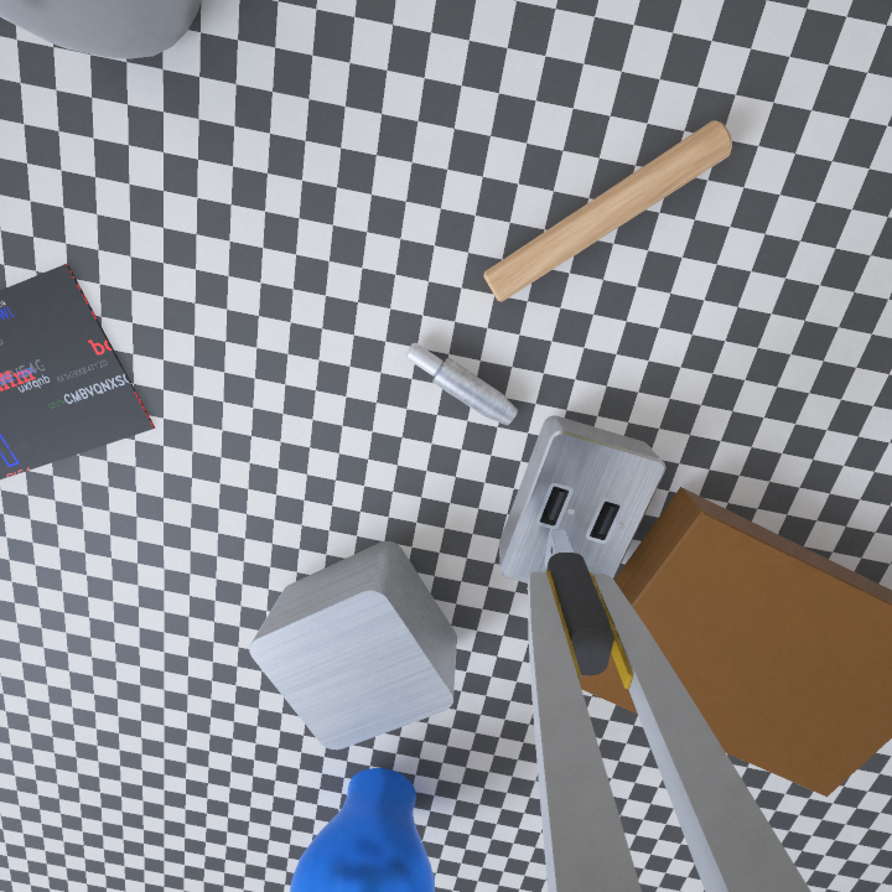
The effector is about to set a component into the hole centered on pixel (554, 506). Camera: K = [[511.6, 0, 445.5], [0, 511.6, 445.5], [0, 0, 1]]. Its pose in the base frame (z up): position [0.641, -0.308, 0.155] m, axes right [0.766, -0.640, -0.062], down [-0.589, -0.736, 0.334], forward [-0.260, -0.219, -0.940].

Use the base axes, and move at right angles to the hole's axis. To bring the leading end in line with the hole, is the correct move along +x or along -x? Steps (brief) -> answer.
Move right ≈ 3.1 mm, along [0.93, -0.37, 0.00]
Move to the far side ≈ -7.6 mm, along [-0.37, -0.93, 0.00]
x: 3.1 × 0.93 + -7.6 × -0.37 = 5.7 mm
Answer: +x

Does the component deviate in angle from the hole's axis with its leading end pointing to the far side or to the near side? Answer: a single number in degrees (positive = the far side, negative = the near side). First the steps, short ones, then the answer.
Leading end at [554, 546]
30 mm back along its center line: [580, 624]
If it were straight, that would be at [572, 613]
The difference has a component of 12.6 px to the far side
At about 3.59 px/mm, that's 12.6 / 3.59 = 3.5 mm
Its tail end leans asin(3.5 / 30) = 7° that way, so its leading end points to the near side
Answer: -7

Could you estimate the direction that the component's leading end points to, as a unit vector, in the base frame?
[0.01, 0.12, -0.99]

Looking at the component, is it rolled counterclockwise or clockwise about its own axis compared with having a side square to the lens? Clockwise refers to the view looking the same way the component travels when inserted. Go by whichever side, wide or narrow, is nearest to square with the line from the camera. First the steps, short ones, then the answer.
Across its leading end, its midline runs from [546, 546] to [562, 546]
Square to the camera, that would run from [546, 548] to [562, 544]
So it's rolled about 23° clockwise
Answer: Clockwise

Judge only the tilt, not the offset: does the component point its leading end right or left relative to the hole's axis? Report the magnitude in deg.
Left, 2°

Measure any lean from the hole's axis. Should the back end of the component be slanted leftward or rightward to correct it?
It should be slanted leftward.

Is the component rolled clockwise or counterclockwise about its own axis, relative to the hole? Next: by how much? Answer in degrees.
Counterclockwise, 13°

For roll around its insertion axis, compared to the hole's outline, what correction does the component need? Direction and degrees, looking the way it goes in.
Clockwise 13°

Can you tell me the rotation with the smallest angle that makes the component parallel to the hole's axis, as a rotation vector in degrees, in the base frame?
[-7, 1, 0]

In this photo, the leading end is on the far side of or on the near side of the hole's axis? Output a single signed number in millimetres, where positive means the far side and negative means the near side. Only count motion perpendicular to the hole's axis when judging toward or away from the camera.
+7.6

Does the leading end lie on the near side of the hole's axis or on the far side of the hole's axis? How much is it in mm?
Far side, 7.6 mm

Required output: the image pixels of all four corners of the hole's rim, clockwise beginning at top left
[553, 485], [569, 490], [554, 526], [539, 521]

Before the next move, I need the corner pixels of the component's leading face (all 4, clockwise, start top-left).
[549, 528], [565, 529], [559, 563], [544, 563]

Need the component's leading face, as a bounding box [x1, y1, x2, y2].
[544, 528, 565, 563]

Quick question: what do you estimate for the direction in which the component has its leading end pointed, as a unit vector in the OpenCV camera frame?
[-0.01, -0.43, 0.90]

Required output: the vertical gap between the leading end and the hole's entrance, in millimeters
9.2 mm

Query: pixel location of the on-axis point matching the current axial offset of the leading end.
[558, 520]

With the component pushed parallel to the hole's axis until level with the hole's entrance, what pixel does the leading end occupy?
[550, 530]

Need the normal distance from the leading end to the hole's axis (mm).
8.2 mm
